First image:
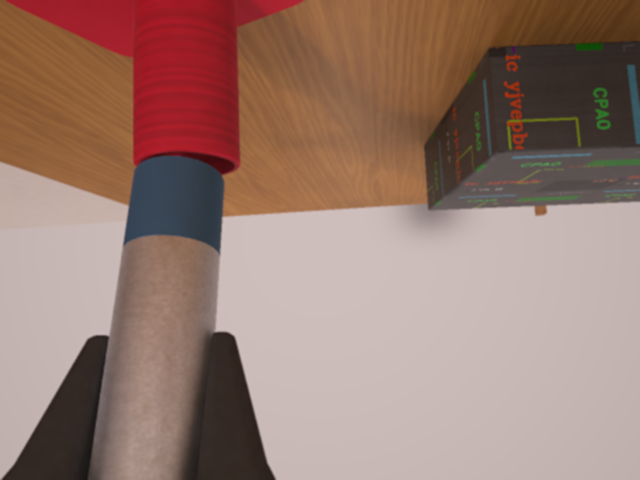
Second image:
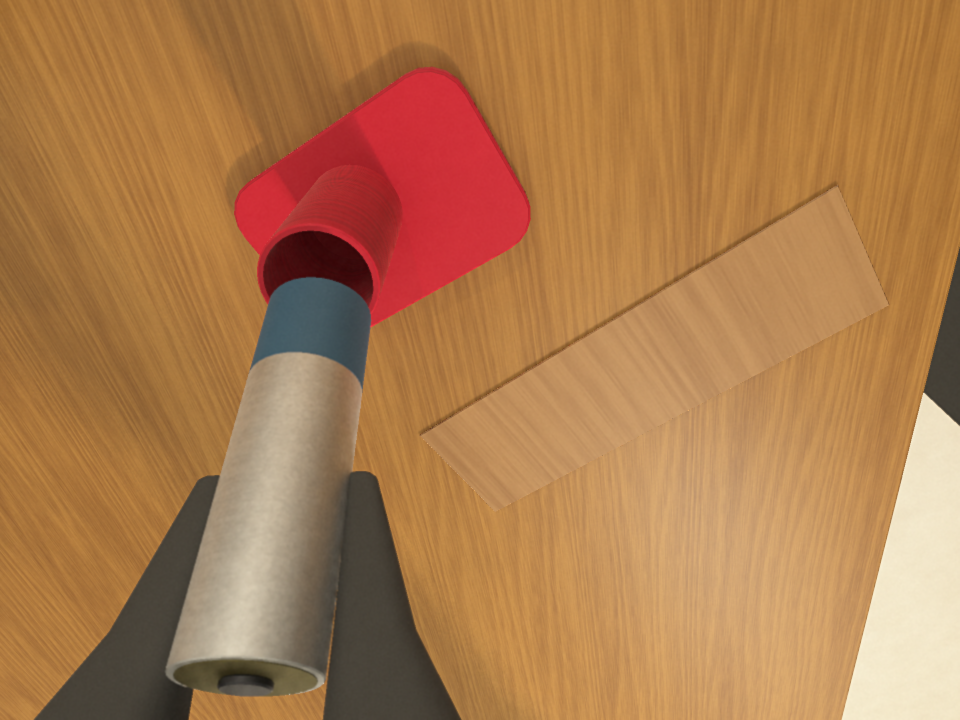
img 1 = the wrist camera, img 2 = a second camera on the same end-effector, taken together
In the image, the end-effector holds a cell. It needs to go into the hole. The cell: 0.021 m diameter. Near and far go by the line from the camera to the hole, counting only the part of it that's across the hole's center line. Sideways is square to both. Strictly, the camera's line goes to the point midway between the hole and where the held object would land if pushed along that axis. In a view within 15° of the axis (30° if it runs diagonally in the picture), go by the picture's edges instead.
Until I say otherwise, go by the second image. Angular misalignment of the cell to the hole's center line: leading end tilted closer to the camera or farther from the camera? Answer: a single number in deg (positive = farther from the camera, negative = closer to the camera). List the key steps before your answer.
Leading end at [320, 313]
50 mm back along its center line: [275, 541]
If it were straight, that would be at [243, 476]
The difference has a component of 62.7 px farther from the camera
At about 4.81 px/mm, that's 62.7 / 4.81 = 13.0 mm
Its rear end leans asin(13.0 / 50) = 15° that way, so its leading end points closer to the camera
Answer: -15

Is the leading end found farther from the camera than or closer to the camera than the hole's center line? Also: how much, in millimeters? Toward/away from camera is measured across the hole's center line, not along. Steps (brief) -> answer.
The second image: leading end at [320, 313], hole at [318, 283]
The first image: leading end at [180, 179], hole at [188, 166]
Let g be the gap along the axis, d the offset away from the second image's camera, and s the offset to the right in the second image
s ≈ 3.2 mm
In the second image it looks 5.5 mm out along the axis: 0.47 g + 0.88 d - 0.02 s = 5.5
In the first image it looks 3.2 mm out along the axis: 0.97 g - 0.25 d - 0.08 s = 3.2
Solving: g = 4.6 mm, d = 3.9 mm
Answer: 3.9 mm farther

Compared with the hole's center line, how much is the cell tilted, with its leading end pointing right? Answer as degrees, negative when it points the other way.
-10
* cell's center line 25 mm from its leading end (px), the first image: [169, 277]
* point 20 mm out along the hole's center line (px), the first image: [189, 245]
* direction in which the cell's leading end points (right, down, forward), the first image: [-0.03, -0.91, 0.42]
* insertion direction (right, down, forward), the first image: [-0.04, -0.99, 0.12]
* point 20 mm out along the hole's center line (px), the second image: [294, 328]
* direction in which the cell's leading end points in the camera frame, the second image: [-0.02, -0.76, 0.65]
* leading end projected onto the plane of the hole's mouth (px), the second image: [325, 303]
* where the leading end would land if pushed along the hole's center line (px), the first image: [179, 161]

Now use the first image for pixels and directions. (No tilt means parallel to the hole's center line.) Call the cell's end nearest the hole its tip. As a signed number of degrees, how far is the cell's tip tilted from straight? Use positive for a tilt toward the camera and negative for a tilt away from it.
-18°
